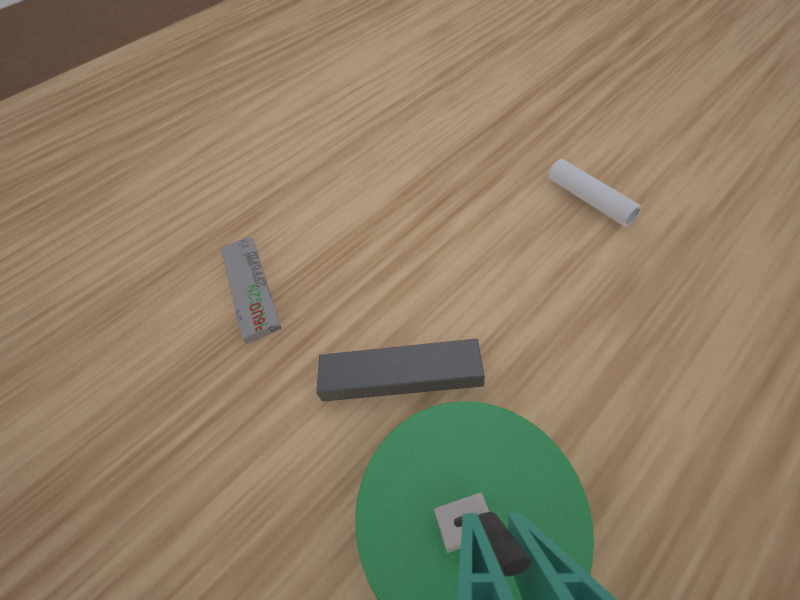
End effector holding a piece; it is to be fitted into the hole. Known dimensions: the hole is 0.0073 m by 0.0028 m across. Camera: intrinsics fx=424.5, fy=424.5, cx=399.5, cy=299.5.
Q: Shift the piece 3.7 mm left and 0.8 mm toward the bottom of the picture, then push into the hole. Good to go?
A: No. Tilt the piece's upper end 7 degrees left and 20 degrees toward the top of the picture, pivoting on its tip. Twist it 3 degrees clockwise, as seen from its upper end. Then make that move, and slide it straight in.
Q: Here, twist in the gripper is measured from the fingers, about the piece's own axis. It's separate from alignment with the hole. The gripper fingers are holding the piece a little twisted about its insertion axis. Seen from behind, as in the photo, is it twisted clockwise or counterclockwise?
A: Counterclockwise
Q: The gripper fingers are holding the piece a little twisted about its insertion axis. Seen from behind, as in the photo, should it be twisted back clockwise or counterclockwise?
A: Clockwise
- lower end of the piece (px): [475, 516]
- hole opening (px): [464, 520]
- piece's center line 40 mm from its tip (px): [504, 553]
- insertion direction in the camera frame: [0.13, 0.59, 0.80]
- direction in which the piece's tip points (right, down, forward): [0.00, 0.28, 0.96]
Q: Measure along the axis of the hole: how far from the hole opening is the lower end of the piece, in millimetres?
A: Unclear from nearly end-on: roughly 0 to 3 mm. A look from the side would settle it.
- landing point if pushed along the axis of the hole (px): [475, 516]
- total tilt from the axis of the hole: 21 degrees
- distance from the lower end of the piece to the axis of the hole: 3.7 mm
